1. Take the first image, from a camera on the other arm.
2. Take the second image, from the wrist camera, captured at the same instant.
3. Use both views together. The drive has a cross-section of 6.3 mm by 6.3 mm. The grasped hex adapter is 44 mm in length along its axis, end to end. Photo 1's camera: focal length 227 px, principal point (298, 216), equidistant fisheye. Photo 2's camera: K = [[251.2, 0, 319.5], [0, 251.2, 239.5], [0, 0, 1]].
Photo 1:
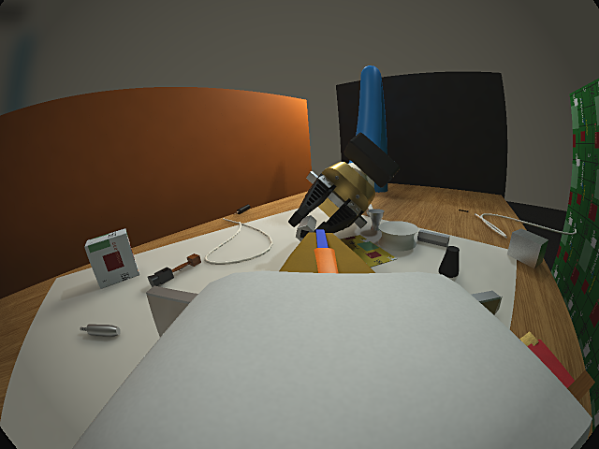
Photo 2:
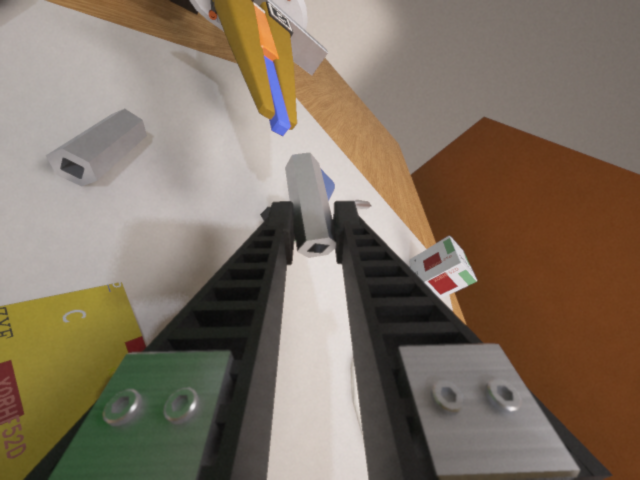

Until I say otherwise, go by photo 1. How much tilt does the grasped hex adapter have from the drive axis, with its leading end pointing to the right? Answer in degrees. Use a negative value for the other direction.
-5

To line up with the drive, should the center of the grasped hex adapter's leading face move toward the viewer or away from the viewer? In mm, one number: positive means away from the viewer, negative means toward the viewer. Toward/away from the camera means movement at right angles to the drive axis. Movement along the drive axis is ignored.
-3.7

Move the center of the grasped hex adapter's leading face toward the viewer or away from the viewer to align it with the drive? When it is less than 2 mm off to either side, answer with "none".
Toward

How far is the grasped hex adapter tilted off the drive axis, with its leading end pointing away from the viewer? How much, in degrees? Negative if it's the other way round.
0

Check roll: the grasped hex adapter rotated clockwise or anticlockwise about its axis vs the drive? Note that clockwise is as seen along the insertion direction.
Anticlockwise
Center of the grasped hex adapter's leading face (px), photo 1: (304, 234)
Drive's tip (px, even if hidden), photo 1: (319, 233)
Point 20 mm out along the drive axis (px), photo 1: (319, 227)
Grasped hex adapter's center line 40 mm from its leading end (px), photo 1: (309, 223)
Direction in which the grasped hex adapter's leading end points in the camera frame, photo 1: [-0.13, 0.19, -0.97]
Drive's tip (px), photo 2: (281, 130)
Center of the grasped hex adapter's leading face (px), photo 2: (302, 164)
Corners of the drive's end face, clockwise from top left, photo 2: (279, 123), (289, 128), (283, 137), (273, 132)
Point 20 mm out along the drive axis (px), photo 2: (289, 164)
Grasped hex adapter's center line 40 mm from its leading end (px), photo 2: (316, 240)
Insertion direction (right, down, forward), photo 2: [-0.23, -0.87, 0.44]
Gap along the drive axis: 11.1 mm
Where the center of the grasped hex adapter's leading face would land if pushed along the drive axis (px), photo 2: (297, 147)
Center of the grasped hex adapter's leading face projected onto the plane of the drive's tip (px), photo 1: (304, 238)

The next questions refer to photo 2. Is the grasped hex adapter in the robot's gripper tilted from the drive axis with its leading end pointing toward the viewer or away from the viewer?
Away

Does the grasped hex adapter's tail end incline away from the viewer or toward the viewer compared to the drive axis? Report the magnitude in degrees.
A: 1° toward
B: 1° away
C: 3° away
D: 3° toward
D
